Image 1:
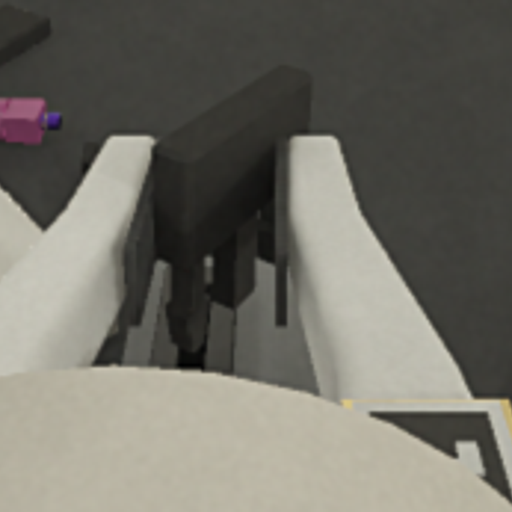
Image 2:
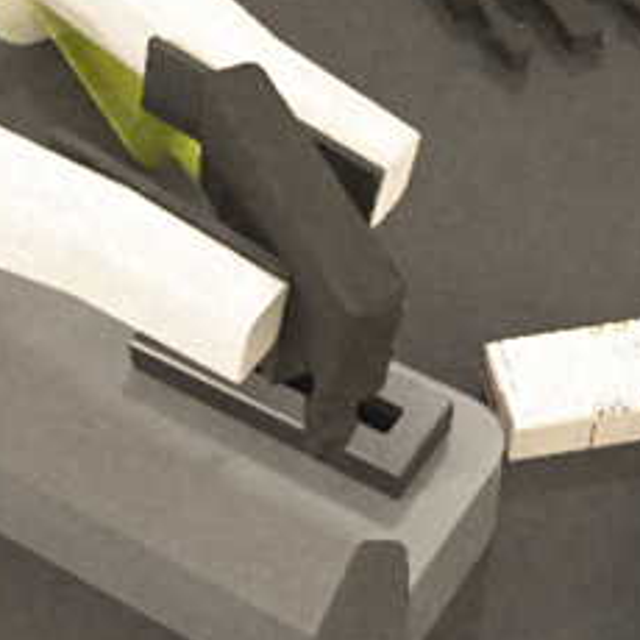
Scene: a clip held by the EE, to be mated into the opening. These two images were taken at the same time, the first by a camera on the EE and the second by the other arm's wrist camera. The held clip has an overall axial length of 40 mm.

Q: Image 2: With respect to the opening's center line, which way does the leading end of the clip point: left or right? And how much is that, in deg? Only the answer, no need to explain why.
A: Left, 6.6°

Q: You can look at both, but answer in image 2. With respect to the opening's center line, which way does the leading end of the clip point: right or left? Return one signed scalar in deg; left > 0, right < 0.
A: +6.6

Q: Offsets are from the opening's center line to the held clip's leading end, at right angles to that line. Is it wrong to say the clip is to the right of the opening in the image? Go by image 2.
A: Yes

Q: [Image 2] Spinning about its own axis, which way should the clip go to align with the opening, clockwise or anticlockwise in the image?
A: It should go anticlockwise.

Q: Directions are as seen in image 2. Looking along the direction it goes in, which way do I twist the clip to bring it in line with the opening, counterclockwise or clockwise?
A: Twist it 29.9° counterclockwise.

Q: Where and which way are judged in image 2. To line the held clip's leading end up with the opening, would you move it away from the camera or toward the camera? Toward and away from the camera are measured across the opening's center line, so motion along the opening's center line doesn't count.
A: Away

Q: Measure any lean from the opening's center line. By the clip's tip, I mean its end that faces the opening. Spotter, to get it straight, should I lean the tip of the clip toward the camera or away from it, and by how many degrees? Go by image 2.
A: Toward the camera, 5.6°

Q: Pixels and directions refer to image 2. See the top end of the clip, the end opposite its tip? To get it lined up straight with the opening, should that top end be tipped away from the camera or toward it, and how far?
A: Away from the camera, 5.6 degrees.

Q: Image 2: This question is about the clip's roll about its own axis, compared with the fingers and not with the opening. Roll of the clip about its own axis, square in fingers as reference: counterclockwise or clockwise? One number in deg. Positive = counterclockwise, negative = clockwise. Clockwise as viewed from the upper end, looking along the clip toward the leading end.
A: -29.8

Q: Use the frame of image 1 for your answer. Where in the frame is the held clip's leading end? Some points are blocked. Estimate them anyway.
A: (233, 297)

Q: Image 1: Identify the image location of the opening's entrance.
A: (191, 353)

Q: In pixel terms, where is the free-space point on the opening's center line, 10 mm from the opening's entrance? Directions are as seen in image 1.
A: (190, 316)

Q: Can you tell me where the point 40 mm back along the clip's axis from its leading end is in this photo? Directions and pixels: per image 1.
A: (240, 105)

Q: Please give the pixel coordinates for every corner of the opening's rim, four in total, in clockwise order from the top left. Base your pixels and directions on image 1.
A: (186, 281), (213, 282), (198, 439), (165, 438)

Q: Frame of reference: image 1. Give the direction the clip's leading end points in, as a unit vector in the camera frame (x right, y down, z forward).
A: [-0.05, 0.91, 0.41]

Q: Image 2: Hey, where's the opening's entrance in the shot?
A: (288, 370)

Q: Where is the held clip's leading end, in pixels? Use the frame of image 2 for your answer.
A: (275, 362)

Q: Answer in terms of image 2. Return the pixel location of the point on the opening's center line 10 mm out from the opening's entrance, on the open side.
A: (286, 326)

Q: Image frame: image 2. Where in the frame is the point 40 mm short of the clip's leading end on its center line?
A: (303, 178)

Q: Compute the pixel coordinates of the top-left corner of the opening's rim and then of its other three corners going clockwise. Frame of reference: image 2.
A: (196, 307), (406, 409), (386, 436), (174, 331)

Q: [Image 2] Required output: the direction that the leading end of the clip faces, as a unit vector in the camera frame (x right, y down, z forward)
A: [-0.12, 0.55, 0.83]

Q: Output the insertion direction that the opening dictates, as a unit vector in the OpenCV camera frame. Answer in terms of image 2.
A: [0.00, 0.63, 0.78]

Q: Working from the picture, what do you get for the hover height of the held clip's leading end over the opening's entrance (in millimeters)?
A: 12.0 mm

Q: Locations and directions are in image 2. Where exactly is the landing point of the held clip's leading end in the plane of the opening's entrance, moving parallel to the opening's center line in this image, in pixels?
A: (278, 414)

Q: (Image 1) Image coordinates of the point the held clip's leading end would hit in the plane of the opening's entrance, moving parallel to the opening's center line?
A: (232, 341)
